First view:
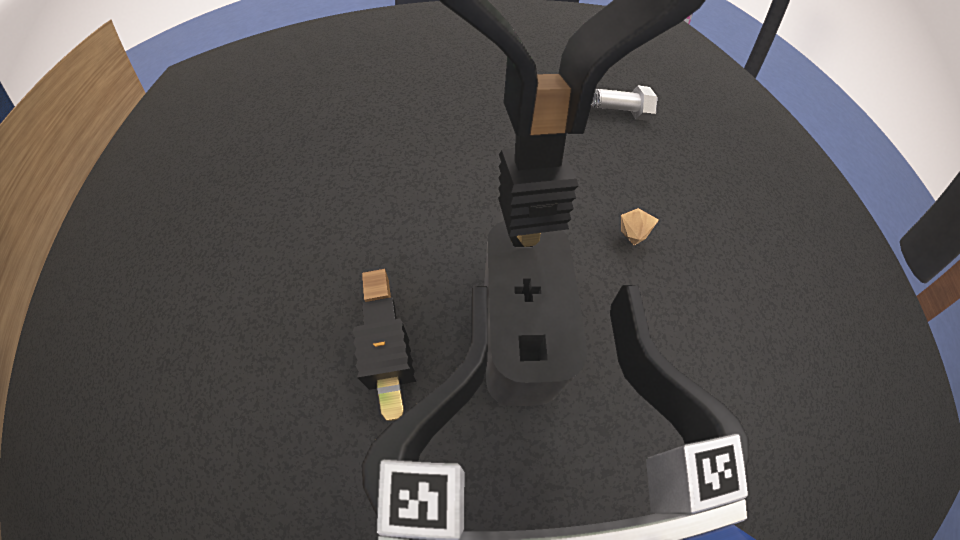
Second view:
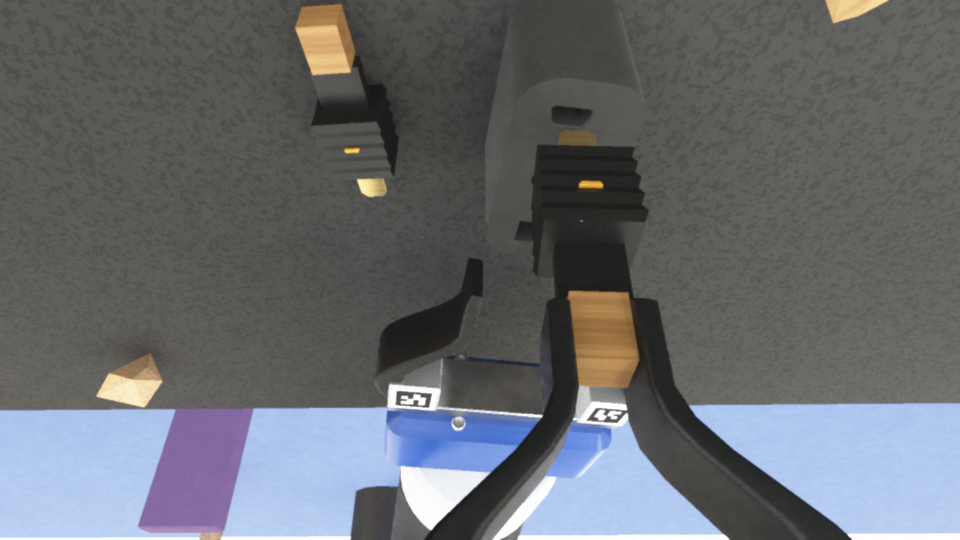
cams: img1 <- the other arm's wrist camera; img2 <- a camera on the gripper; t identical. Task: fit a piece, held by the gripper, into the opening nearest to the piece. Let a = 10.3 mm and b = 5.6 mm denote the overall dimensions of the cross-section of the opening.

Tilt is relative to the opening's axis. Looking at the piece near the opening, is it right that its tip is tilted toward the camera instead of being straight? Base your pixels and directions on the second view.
No
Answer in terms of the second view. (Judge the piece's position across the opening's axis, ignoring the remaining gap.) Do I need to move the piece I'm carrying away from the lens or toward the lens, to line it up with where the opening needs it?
I need to move it toward the lens.
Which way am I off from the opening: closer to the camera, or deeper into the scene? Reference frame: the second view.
Deeper into the scene.
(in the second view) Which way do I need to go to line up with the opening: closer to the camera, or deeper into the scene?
Closer to the camera.
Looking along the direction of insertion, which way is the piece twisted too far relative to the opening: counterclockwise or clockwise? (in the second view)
counterclockwise
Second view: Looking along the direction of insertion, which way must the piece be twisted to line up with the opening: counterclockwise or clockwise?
clockwise
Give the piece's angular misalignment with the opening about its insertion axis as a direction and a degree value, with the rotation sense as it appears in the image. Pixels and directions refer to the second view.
anticlockwise 8 deg
